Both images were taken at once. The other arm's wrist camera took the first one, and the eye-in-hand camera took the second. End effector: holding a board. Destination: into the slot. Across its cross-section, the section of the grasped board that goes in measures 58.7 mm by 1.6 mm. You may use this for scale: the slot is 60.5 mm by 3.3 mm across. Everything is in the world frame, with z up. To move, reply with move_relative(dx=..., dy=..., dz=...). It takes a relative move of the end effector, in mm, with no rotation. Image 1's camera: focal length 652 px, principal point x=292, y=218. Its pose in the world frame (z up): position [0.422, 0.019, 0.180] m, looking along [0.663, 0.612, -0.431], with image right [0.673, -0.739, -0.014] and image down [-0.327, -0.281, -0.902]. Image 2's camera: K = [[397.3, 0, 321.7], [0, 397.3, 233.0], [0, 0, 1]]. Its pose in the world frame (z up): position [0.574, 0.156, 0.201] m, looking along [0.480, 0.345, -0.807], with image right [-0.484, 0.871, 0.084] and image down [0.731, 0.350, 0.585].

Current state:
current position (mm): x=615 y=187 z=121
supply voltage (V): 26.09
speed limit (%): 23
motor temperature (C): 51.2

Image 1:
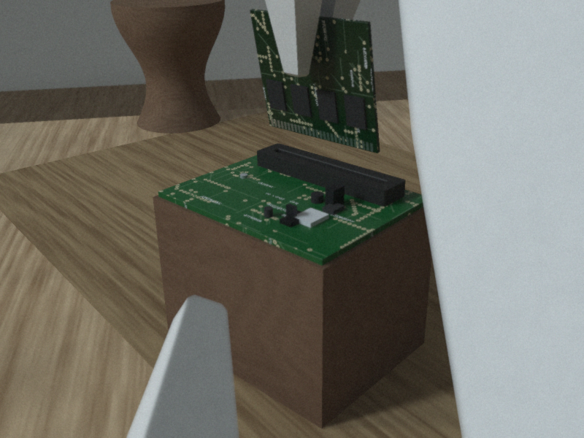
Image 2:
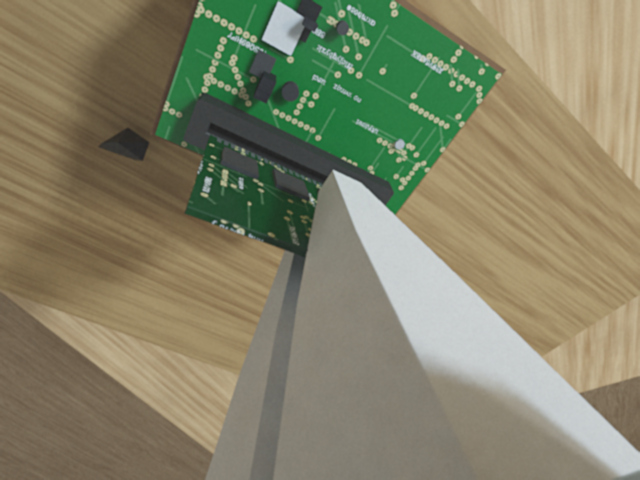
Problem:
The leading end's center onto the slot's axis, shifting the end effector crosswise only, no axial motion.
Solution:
move_relative(dx=3, dy=0, dz=0)
